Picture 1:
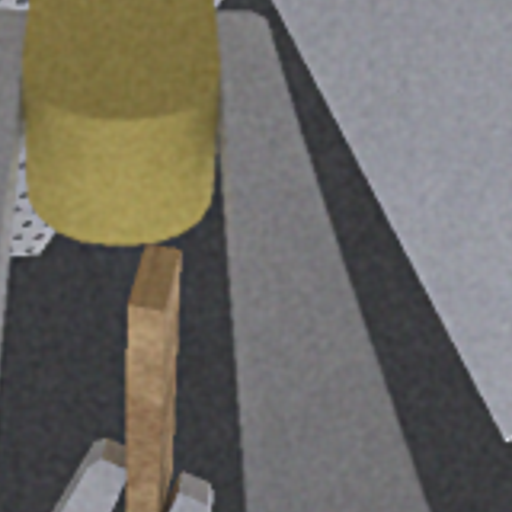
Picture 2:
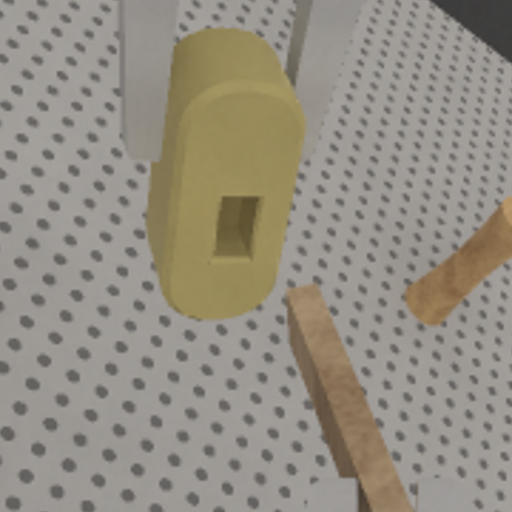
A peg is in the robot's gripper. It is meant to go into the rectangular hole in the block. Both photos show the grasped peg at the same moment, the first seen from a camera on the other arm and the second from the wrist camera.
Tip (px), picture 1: (154, 276)
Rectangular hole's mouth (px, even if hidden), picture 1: (129, 90)
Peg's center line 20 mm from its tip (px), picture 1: (152, 390)
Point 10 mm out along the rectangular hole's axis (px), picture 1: (128, 160)
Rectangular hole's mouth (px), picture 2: (236, 230)
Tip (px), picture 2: (302, 313)
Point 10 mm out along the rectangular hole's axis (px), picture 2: (251, 272)
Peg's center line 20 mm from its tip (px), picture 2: (344, 419)
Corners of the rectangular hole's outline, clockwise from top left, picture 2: (222, 199), (259, 199), (249, 259), (213, 260)
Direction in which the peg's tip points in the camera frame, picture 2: [-0.31, -0.69, 0.65]
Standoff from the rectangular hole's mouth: 24.2 mm
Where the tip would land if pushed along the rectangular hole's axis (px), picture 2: (261, 208)
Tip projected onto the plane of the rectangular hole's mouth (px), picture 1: (160, 115)
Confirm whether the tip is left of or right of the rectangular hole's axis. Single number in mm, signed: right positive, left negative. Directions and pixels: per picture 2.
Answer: 4.7
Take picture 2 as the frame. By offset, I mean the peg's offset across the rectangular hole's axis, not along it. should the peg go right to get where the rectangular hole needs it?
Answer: no
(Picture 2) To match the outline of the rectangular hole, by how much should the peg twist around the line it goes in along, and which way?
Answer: Clockwise, 13°.
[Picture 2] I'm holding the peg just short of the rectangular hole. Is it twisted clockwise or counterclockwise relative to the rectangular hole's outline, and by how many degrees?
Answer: Counterclockwise, 13 degrees.
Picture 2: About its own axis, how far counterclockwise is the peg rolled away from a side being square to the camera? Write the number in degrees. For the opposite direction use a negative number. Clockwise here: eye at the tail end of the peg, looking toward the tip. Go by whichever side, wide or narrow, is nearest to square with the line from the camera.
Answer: -13
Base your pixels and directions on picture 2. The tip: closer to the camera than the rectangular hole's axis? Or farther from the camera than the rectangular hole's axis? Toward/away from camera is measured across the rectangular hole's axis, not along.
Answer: Closer
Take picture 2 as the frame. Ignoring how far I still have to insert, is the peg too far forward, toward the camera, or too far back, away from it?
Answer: It's too far forward.
